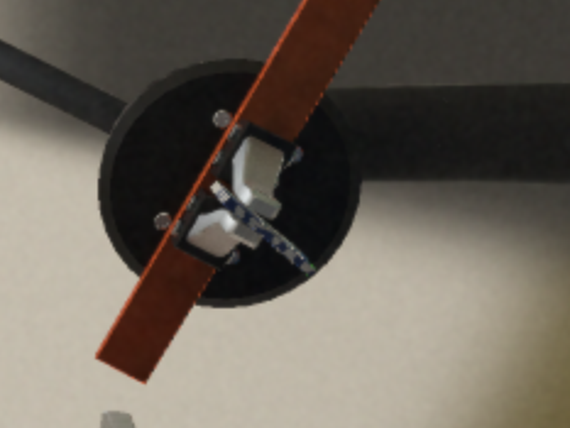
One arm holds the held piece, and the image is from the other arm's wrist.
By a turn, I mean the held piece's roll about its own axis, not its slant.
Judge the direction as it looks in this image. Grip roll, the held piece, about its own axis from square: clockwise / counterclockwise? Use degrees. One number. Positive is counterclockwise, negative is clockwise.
-13
